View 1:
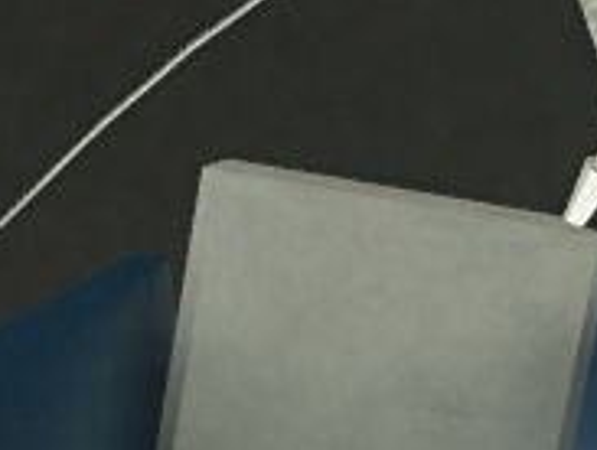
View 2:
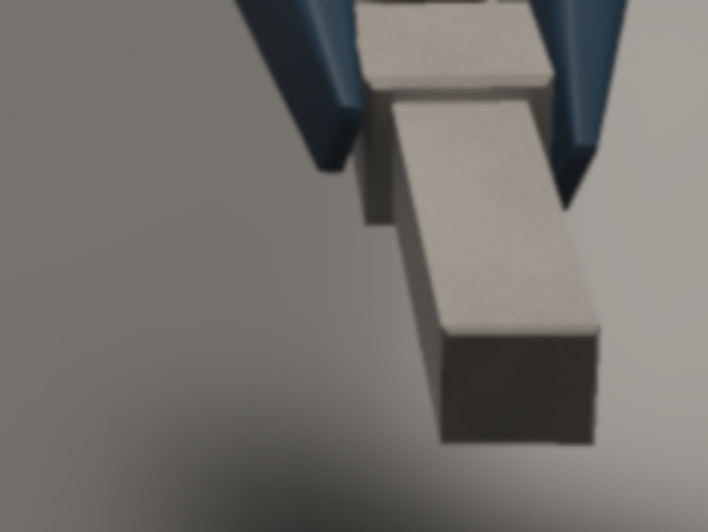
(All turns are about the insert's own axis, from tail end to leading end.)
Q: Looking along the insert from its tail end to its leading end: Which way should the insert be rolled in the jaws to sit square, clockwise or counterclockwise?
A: Counterclockwise
